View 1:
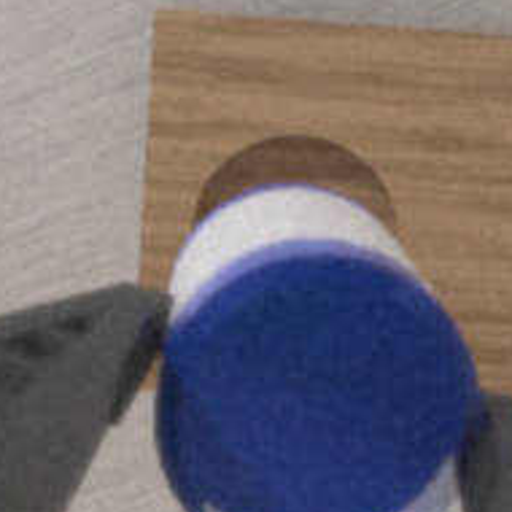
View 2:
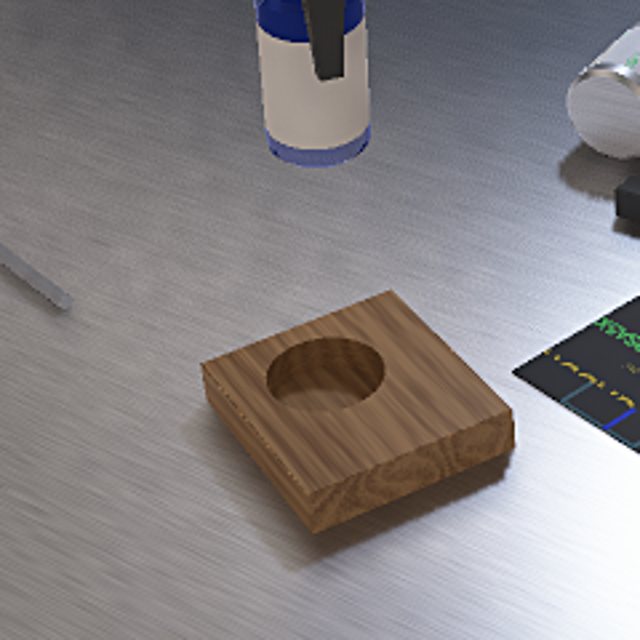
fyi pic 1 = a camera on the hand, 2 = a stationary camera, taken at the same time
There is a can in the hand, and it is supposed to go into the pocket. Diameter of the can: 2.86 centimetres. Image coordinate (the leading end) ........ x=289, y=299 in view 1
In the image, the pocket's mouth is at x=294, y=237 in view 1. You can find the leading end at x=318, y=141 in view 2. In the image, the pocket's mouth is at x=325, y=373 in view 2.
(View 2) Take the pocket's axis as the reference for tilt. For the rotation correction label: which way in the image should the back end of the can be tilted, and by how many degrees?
Left, 3°
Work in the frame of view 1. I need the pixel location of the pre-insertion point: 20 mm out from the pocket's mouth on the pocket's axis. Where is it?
x=289, y=258
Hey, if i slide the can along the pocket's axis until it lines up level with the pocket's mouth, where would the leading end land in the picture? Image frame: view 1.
x=310, y=205
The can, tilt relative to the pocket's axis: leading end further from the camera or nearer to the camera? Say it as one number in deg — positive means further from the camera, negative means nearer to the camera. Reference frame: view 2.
+5
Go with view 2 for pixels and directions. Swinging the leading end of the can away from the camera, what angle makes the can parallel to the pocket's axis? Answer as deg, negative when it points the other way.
-5
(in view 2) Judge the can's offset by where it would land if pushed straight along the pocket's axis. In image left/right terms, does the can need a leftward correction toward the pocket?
Yes
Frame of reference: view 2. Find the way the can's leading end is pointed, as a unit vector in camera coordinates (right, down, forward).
[0.07, 0.78, 0.62]
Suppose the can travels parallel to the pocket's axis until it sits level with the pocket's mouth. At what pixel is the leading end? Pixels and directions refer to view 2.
x=346, y=370
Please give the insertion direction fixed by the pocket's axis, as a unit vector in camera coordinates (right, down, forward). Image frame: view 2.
[0.12, 0.82, 0.55]
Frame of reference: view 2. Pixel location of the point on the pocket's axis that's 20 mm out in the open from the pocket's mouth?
x=318, y=319
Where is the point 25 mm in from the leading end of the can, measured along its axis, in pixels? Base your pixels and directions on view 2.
x=313, y=66
